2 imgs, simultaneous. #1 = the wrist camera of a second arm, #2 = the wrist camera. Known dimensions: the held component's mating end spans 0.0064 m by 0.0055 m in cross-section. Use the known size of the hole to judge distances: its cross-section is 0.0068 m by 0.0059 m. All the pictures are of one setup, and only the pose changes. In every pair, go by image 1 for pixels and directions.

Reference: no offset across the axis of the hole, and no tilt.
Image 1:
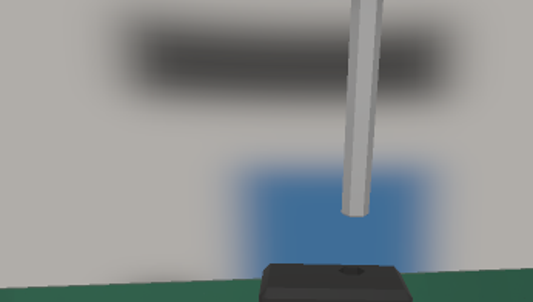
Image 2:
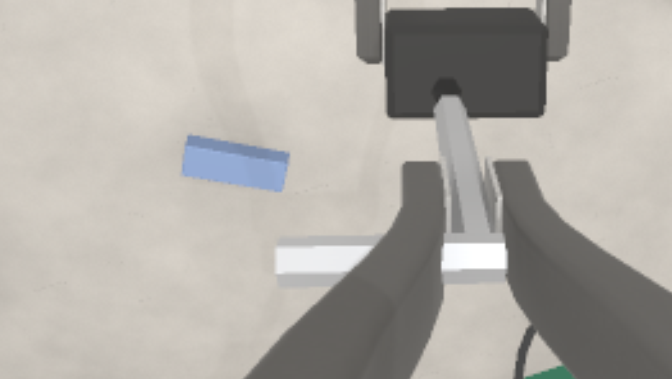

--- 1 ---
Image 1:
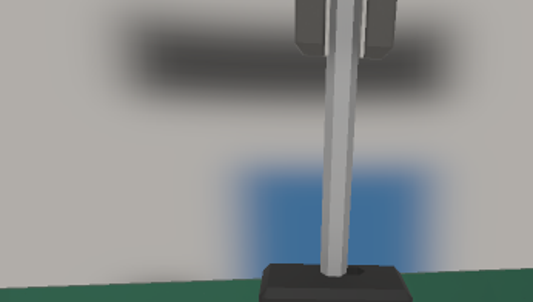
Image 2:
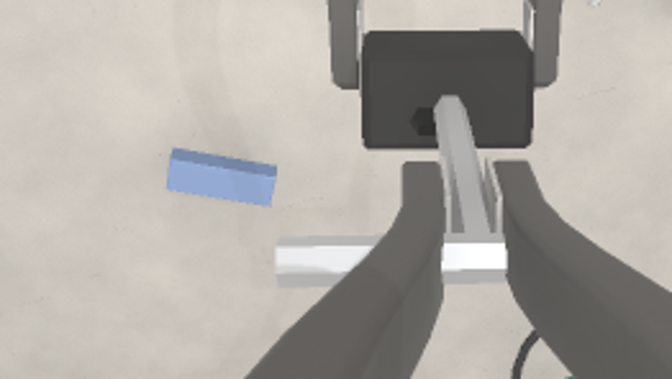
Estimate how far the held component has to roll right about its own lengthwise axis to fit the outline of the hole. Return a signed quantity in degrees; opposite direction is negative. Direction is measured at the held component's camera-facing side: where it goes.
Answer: 0

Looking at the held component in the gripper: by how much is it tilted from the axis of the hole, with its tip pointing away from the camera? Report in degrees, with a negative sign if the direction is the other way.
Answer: 0

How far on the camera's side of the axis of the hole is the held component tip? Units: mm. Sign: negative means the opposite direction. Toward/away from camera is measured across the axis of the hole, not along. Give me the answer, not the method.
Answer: 3
